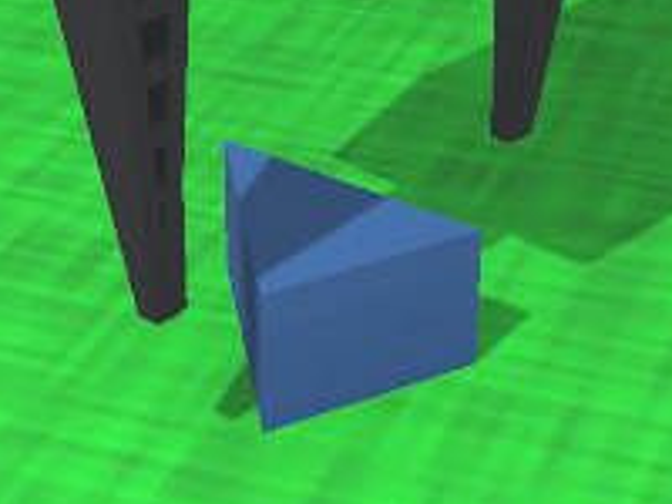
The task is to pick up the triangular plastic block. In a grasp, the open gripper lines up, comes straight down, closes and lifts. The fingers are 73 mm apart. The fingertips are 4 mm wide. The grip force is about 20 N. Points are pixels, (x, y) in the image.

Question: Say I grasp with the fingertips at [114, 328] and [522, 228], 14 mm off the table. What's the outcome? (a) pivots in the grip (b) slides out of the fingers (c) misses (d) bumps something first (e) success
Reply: e
